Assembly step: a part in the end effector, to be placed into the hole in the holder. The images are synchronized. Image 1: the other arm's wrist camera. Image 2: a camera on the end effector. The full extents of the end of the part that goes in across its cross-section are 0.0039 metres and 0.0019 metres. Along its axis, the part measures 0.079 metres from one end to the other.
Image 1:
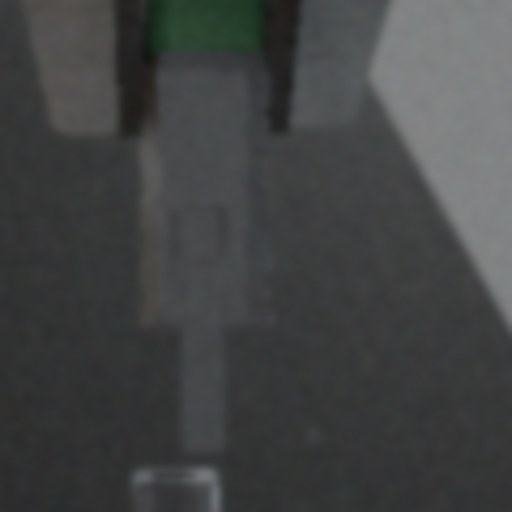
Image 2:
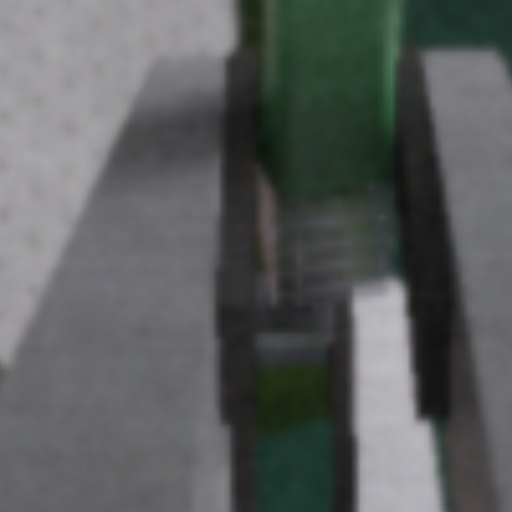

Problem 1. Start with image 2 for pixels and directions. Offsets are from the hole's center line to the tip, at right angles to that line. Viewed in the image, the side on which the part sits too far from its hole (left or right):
Right
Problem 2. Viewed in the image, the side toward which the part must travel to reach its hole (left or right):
Left
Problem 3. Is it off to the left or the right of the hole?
right
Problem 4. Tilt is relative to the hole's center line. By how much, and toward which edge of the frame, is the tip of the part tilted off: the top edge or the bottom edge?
10° toward the bottom edge
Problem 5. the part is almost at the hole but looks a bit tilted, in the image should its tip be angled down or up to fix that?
its tip should be angled up.
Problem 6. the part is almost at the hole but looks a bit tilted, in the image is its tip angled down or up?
its tip is angled down.
